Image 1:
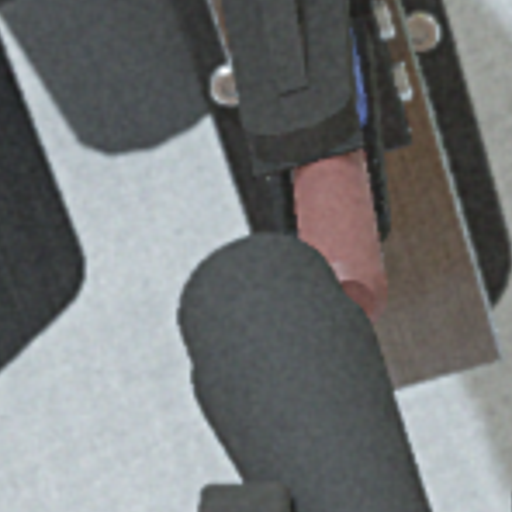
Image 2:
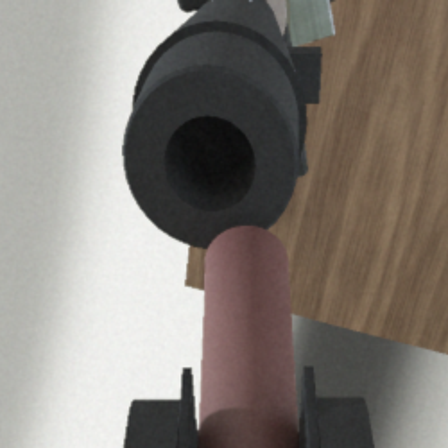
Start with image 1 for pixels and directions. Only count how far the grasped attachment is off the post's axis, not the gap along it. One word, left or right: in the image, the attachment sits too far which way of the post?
left

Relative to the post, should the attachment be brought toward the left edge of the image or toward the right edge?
It should be brought toward the right edge.

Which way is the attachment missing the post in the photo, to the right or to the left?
It's missing it to the left.

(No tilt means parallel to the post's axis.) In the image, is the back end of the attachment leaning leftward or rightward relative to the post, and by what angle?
Rightward, 10°

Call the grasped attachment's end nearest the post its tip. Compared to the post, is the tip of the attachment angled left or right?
Left.

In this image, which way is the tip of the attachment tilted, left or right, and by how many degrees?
Left, 10 degrees

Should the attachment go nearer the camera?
No

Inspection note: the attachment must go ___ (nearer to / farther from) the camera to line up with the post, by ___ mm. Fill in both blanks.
Farther from, 1 mm
